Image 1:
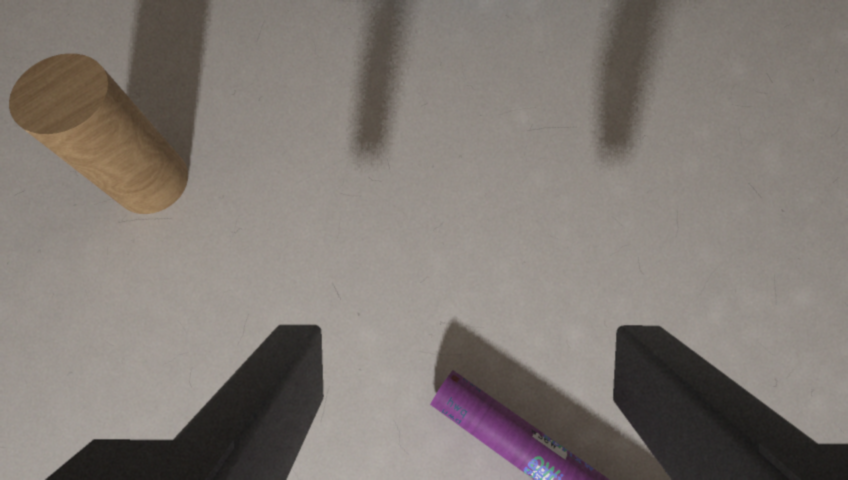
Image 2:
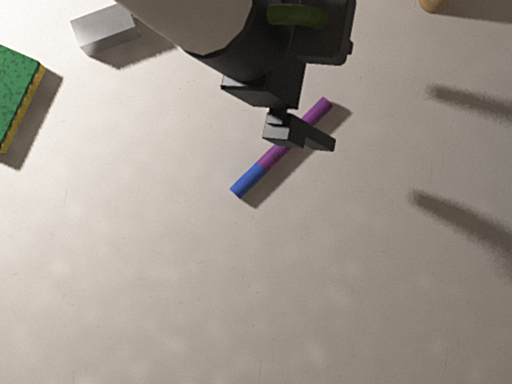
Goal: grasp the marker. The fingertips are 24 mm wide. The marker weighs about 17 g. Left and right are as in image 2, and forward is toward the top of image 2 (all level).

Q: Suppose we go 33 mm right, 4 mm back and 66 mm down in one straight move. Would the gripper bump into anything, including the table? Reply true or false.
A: true
